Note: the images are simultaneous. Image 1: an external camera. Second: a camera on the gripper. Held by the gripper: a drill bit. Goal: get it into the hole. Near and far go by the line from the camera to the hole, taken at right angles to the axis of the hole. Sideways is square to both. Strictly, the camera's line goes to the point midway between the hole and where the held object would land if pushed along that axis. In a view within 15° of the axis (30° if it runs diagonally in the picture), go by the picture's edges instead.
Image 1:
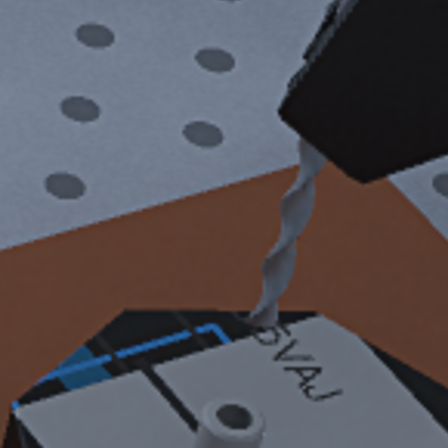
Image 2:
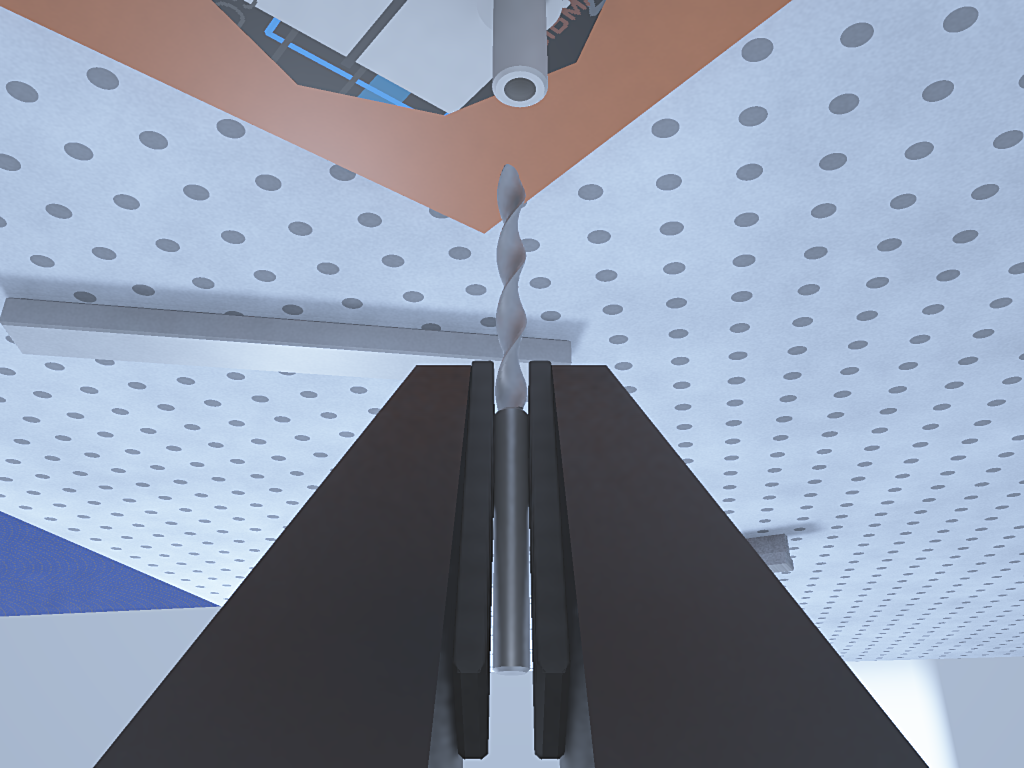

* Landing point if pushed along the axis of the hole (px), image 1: (235, 409)
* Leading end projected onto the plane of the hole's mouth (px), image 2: (511, 91)
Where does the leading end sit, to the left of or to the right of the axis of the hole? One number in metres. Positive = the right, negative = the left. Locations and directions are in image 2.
-0.0010
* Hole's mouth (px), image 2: (520, 89)
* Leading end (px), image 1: (261, 322)
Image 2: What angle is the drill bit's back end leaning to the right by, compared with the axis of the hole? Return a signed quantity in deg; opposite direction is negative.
0.0
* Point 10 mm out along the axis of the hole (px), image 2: (520, 159)
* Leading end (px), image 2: (511, 173)
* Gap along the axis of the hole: 0.0115 m
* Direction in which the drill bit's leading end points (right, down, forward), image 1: [-0.06, 0.72, 0.70]
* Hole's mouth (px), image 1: (234, 416)
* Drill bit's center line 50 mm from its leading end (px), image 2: (511, 668)
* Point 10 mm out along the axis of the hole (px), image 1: (257, 341)
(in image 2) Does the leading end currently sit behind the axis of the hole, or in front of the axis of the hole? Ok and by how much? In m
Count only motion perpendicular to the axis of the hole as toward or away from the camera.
Behind, 0.0003 m
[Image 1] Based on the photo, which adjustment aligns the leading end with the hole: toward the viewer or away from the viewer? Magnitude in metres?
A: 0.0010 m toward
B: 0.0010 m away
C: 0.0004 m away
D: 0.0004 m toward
A
